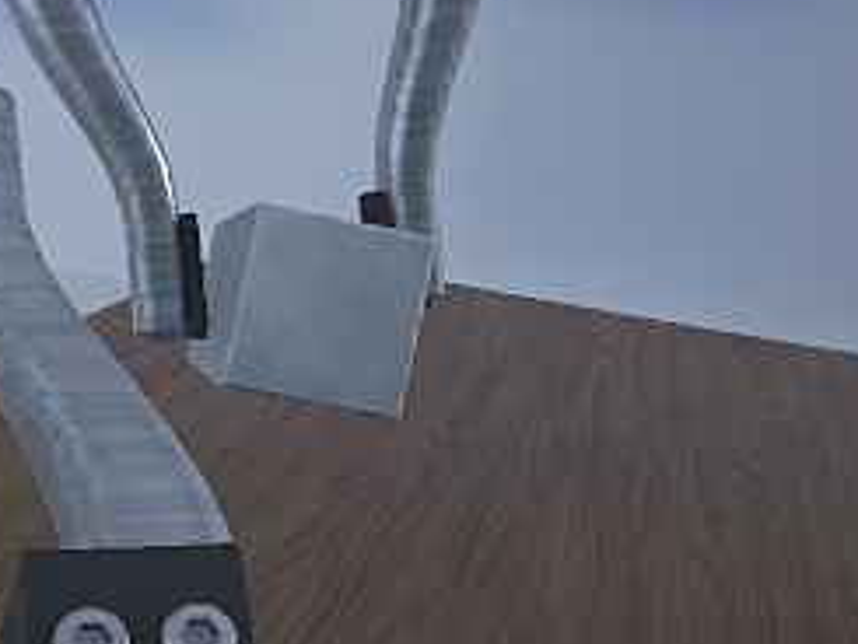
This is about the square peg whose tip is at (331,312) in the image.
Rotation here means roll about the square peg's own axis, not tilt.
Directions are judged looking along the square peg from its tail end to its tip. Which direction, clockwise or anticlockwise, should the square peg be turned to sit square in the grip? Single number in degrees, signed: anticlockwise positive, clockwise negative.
-18

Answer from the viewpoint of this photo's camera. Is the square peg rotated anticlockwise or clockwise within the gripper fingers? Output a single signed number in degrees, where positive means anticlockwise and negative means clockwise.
-18

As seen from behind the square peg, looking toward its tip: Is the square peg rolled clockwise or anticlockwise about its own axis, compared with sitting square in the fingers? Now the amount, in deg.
Anticlockwise, 18 degrees

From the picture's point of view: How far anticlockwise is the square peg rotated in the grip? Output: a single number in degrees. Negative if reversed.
-18
